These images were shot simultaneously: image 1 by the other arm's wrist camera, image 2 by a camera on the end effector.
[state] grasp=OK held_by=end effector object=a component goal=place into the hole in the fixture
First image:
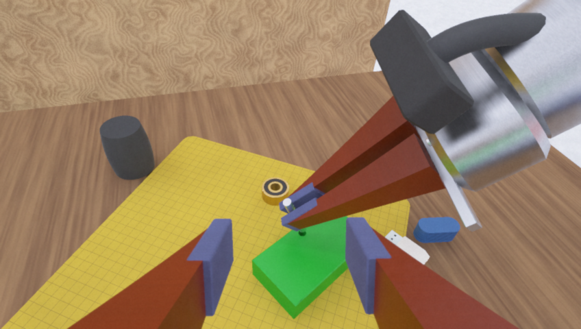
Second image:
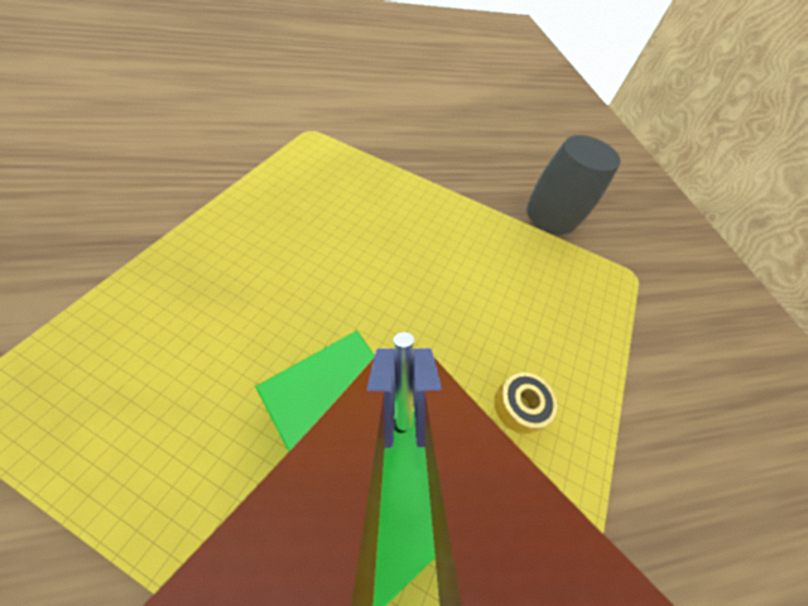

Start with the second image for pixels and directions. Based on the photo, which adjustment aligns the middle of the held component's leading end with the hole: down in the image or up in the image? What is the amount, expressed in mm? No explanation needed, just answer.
0 mm

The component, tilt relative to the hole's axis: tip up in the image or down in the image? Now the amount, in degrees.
20° down

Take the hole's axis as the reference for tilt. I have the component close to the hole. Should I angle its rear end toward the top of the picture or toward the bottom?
Bottom

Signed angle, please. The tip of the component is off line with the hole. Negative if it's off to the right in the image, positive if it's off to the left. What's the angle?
-7°

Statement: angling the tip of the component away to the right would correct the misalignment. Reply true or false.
false
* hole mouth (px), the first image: (302, 232)
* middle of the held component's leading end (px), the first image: (302, 228)
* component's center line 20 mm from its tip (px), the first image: (296, 217)
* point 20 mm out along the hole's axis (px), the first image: (304, 218)
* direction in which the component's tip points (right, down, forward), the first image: [0.28, 0.56, 0.78]
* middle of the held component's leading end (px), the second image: (404, 423)
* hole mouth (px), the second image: (400, 425)
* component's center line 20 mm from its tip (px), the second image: (404, 390)
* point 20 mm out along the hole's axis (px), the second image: (406, 411)
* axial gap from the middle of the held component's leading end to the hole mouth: 4 mm
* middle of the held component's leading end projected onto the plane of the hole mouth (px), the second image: (403, 425)
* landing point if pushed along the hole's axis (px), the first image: (302, 231)
